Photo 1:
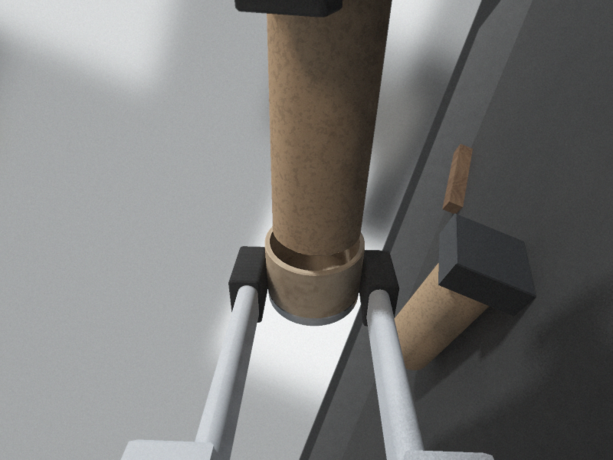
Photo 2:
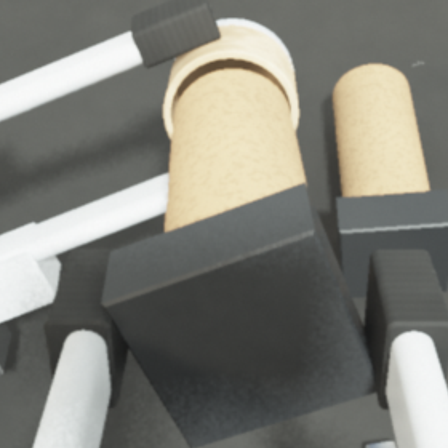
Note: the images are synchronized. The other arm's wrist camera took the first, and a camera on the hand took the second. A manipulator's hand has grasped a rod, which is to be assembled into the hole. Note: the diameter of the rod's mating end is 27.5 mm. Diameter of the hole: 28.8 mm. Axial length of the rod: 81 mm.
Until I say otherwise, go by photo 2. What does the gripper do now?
Tilt the rod's tail end 3° left, pivoting on its tip. Then push it straight in.

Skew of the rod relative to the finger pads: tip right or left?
Left
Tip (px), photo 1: (316, 231)
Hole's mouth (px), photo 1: (314, 239)
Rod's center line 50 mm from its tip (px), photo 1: (325, 62)
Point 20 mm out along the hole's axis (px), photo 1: (316, 185)
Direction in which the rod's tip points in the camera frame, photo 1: [-0.03, 0.81, 0.58]
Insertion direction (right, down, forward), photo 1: [-0.01, 0.79, 0.61]
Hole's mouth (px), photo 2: (230, 115)
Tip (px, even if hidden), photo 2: (232, 122)
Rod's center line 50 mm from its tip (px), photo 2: (240, 238)
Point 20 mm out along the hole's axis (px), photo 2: (229, 153)
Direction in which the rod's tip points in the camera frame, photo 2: [-0.02, -0.52, 0.86]
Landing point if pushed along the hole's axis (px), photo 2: (232, 116)
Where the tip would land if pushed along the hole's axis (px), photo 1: (316, 239)

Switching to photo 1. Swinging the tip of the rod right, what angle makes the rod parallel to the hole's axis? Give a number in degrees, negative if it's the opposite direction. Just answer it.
1
